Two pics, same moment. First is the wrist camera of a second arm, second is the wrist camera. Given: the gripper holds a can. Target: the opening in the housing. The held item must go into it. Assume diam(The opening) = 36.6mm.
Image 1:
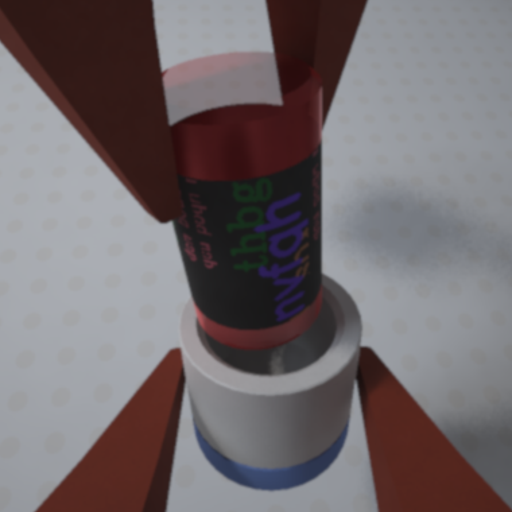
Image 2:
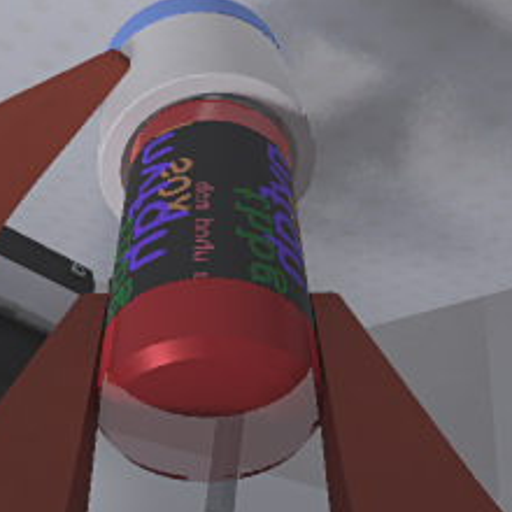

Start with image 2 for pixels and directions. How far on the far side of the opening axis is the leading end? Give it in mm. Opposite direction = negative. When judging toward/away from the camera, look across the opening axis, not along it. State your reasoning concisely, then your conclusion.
Image 2: leading end at (210, 159), opening at (210, 168)
Image 1: leading end at (259, 301), opening at (270, 315)
Let g be the gap along the axis, d the offset away from image 2's camera, and s the offset to the right in image 2
s ≈ 0.4 mm
In image 2 it looks -2.0 mm out along the axis: 0.61 g + 0.79 d = -2.0
In image 1 it looks 3.8 mm out along the axis: 0.72 g - 0.44 d + 0.53 s = 3.8
Solving: g = 2.3 mm, d = -4.3 mm
So: -4.3

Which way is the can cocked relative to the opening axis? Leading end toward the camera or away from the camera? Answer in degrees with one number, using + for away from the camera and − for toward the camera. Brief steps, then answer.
If it were straight, the can would be seen about 37° from end-on
It's seen about 38° from end-on
Its tail end leans 38 - 37 = 1° away from the camera, so its leading end points toward the camera
So: -1

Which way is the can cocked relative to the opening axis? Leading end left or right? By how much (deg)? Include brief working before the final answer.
Leading end at (210, 159)
50 mm back along its center line: (209, 349)
If it were straight, that would be at (244, 341)
The difference has a component of 35.8 px left
At about 6.1 px/mm, that's 35.8 / 6.1 = 5.9 mm
Its tail end leans asin(5.9 / 50) = 7° that way, so its leading end points right
So: 7 degrees right

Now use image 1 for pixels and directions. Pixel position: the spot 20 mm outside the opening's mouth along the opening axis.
(269, 256)

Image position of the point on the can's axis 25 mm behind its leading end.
(250, 231)

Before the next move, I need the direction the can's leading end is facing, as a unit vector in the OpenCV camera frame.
[0.07, 0.80, 0.60]

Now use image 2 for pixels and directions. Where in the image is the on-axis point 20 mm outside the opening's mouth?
(221, 228)

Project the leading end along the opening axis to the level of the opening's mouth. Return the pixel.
(209, 153)

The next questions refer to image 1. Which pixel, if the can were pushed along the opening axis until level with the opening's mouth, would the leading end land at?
(259, 307)
